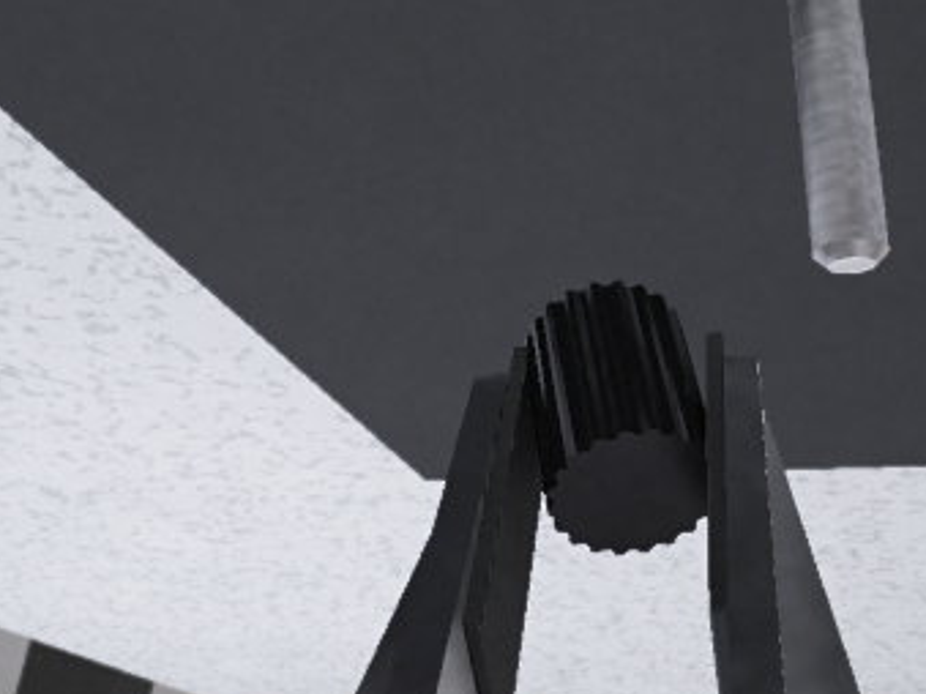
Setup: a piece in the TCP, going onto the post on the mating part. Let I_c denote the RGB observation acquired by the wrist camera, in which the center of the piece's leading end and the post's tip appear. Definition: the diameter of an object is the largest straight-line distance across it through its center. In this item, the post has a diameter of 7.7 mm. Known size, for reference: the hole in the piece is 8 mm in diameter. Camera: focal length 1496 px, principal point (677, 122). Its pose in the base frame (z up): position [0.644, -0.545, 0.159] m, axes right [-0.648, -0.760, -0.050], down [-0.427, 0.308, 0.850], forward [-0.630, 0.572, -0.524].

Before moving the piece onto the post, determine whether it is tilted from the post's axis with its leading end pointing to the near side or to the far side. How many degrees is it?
31° to the far side
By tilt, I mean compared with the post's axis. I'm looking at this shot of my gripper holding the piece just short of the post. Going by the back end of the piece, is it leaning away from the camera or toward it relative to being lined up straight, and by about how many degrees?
Toward the camera, 31°
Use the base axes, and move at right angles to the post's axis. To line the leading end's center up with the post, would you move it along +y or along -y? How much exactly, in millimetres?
21.8 mm -y
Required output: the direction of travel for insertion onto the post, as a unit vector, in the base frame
[0.16, 0.00, -0.99]
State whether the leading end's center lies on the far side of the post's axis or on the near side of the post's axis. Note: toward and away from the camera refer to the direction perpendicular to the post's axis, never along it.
far side
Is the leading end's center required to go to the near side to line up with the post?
yes
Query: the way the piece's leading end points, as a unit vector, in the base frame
[-0.17, 0.44, -0.88]
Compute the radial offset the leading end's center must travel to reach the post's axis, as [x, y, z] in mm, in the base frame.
[-12.8, -21.8, -2.0]
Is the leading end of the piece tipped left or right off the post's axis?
left
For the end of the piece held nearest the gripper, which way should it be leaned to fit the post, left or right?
left
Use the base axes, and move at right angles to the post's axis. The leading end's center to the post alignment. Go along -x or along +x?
-x
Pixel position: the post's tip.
(851, 265)
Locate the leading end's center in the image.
(603, 343)
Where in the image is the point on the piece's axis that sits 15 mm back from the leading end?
(626, 451)
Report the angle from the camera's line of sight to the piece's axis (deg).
42
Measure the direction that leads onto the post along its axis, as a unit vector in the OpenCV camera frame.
[-0.05, -0.91, 0.42]
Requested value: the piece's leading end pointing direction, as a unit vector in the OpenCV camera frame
[-0.18, -0.55, 0.82]
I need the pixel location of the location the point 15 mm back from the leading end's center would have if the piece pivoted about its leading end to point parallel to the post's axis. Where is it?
(608, 494)
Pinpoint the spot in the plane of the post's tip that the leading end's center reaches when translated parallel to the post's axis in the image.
(602, 291)
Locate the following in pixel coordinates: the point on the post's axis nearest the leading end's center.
(857, 317)
